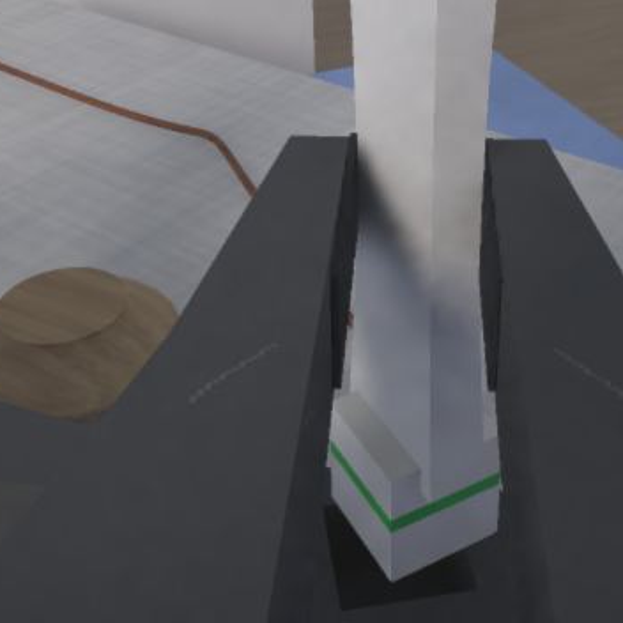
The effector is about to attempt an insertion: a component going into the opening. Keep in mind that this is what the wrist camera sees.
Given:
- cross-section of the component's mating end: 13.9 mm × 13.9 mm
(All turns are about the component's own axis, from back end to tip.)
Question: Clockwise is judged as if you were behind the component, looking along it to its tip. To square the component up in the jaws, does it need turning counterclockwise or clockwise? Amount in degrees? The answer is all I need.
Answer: Clockwise, 31°

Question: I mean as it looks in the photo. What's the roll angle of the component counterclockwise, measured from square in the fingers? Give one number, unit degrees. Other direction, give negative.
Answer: +31

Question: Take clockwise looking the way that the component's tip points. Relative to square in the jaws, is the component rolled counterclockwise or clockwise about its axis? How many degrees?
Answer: Counterclockwise, 31°

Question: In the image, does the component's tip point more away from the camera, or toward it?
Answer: Away
